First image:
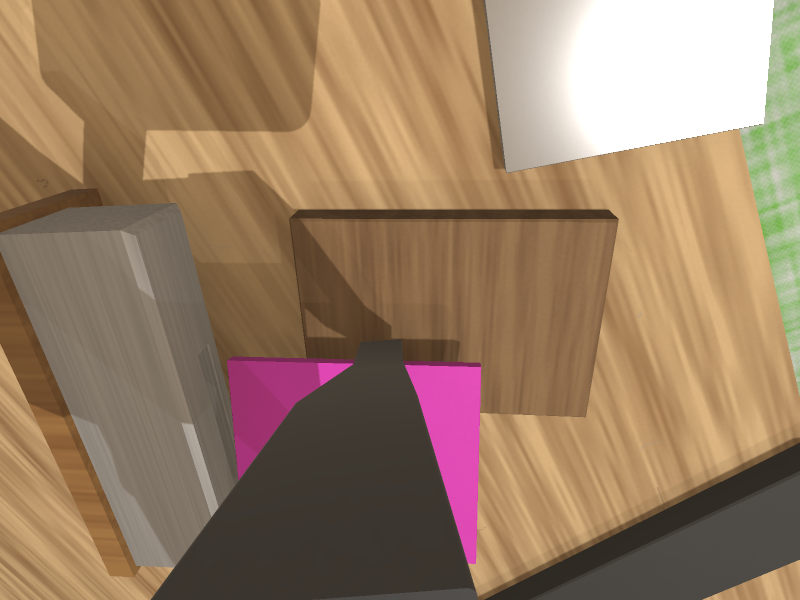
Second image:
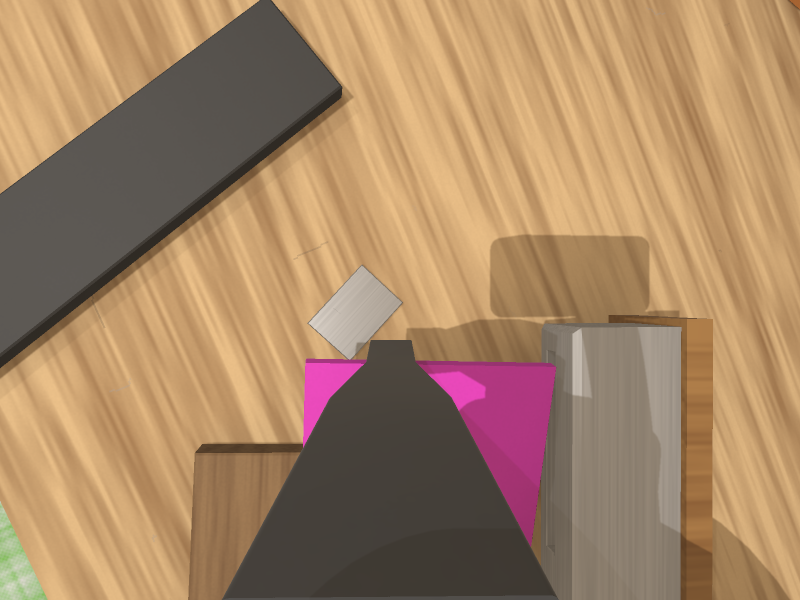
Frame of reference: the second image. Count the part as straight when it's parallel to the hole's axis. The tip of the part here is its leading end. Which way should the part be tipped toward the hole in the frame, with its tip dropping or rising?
rising
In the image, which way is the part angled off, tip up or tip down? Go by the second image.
Tip down
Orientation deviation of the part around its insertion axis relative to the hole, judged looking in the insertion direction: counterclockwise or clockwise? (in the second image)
clockwise
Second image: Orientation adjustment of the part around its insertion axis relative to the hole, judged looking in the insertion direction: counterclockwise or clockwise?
counterclockwise
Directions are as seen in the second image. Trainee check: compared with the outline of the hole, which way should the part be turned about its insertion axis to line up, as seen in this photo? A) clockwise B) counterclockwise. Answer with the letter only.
B
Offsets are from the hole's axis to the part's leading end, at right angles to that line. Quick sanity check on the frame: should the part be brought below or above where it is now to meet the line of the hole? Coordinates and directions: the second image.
Above
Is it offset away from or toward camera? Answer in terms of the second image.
Toward
